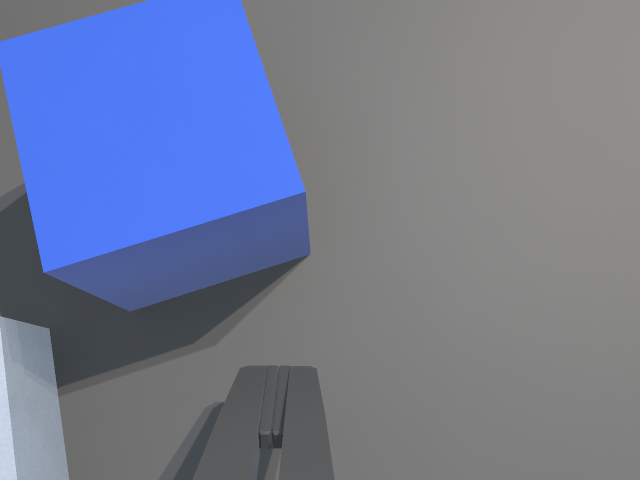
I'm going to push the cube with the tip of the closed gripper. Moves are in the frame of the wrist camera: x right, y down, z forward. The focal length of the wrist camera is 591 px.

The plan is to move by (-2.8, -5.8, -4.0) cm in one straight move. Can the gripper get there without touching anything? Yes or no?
No
